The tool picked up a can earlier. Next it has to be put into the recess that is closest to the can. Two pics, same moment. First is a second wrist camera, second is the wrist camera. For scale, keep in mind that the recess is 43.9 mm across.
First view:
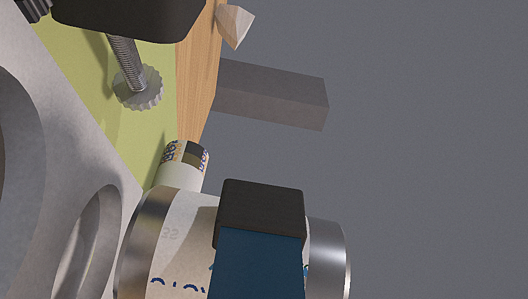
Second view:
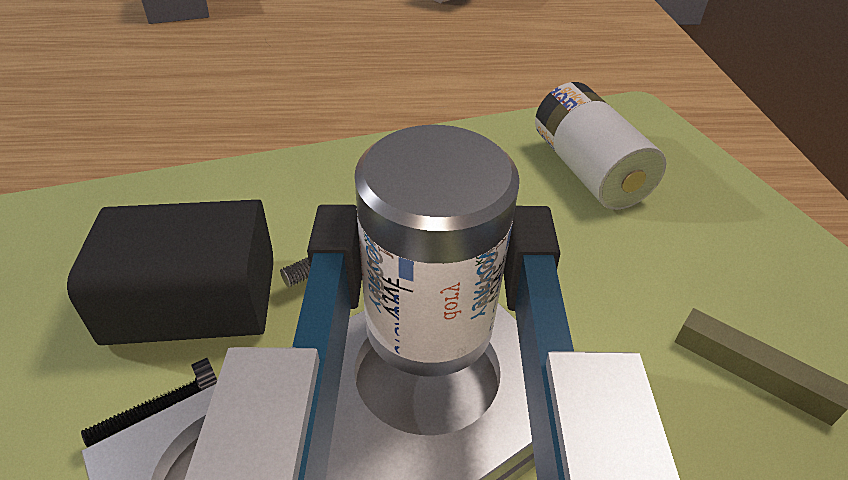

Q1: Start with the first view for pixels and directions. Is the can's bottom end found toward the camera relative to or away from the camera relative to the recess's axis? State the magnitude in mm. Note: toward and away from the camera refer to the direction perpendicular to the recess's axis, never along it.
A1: away, 5.5 mm
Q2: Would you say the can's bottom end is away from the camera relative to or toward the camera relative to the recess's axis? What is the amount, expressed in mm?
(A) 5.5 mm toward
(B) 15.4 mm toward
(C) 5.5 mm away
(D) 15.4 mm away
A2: C
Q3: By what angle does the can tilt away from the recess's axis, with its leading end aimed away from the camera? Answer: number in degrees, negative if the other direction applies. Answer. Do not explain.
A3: 1
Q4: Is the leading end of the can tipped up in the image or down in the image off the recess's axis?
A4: up
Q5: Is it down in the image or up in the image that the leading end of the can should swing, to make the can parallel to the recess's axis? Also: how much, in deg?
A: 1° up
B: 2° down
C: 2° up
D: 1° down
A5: B
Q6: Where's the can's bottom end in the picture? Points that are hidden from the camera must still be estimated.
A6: (137, 244)
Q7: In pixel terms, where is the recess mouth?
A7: (92, 262)
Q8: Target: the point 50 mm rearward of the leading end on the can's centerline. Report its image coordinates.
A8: (298, 277)
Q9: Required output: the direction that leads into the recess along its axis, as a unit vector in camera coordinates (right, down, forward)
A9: [-0.98, -0.18, -0.07]
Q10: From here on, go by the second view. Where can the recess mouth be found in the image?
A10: (427, 367)
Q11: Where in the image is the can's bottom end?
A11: (429, 324)
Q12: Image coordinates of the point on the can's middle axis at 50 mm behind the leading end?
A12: (435, 200)
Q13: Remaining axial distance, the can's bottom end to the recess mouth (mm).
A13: 9.6 mm
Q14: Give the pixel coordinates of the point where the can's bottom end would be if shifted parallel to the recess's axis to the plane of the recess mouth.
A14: (428, 344)
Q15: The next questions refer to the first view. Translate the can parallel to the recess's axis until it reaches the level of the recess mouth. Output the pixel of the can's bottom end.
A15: (105, 239)
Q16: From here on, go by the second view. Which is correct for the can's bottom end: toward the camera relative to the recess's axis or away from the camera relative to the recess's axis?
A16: away
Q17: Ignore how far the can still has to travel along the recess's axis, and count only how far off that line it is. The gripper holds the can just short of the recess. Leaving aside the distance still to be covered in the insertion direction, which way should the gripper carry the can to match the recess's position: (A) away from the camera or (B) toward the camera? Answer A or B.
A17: B
